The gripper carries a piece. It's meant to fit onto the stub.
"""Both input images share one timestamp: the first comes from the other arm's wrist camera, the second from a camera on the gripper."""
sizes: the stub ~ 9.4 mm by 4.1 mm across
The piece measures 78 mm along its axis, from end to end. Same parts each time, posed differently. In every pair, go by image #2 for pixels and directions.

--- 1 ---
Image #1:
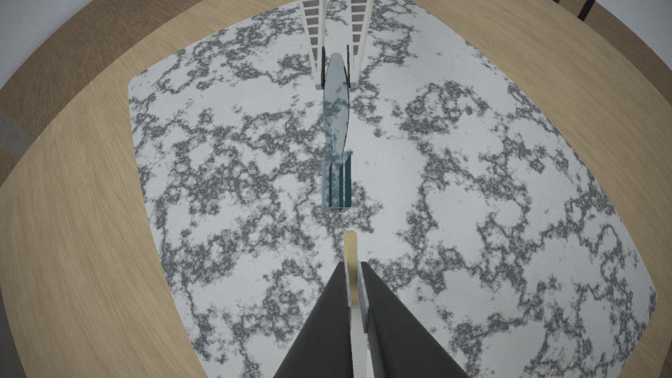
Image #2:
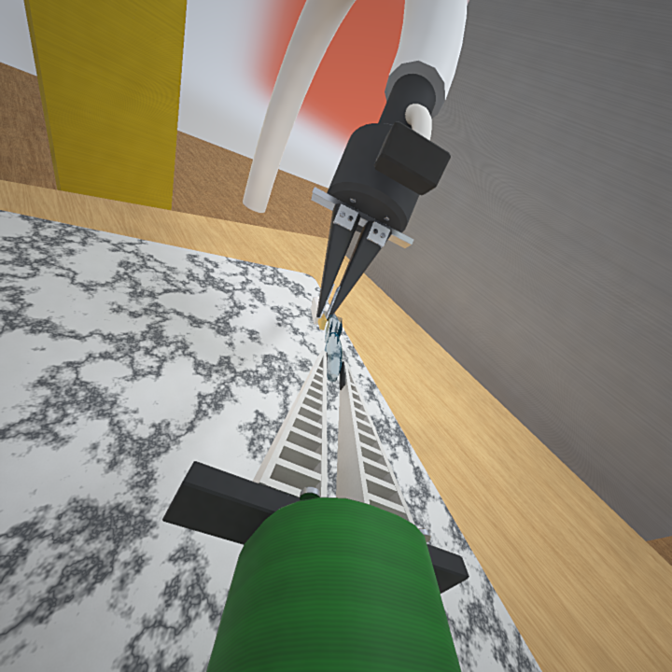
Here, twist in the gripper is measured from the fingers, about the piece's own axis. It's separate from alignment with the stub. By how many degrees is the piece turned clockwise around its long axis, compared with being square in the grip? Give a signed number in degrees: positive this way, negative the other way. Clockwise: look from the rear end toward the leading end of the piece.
-14
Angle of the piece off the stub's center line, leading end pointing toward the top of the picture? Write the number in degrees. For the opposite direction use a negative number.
11
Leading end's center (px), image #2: (333, 323)

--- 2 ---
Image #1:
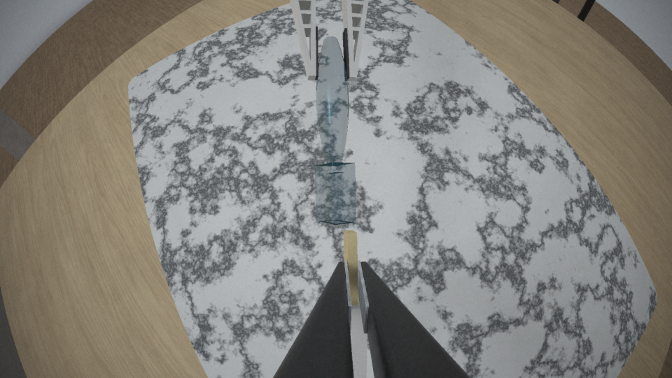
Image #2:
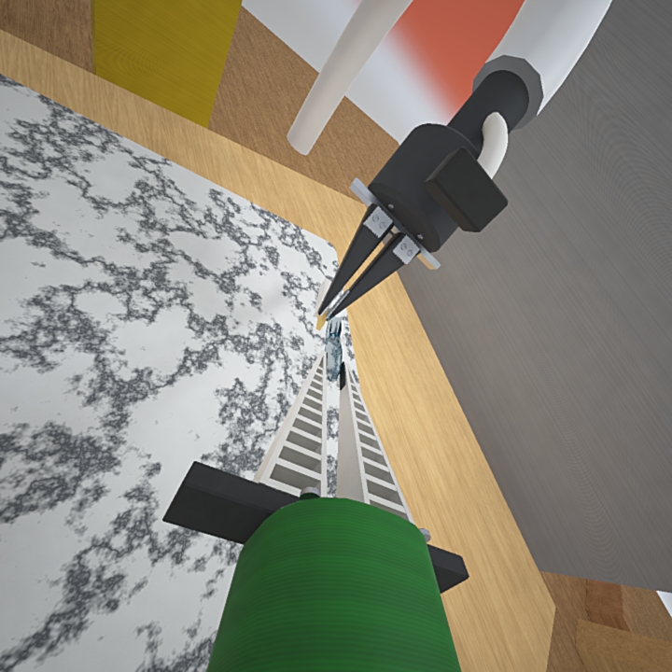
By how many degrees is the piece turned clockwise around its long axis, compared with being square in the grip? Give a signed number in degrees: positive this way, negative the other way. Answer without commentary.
-19
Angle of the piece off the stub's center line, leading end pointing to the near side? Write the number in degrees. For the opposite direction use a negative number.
-1
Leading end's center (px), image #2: (333, 324)
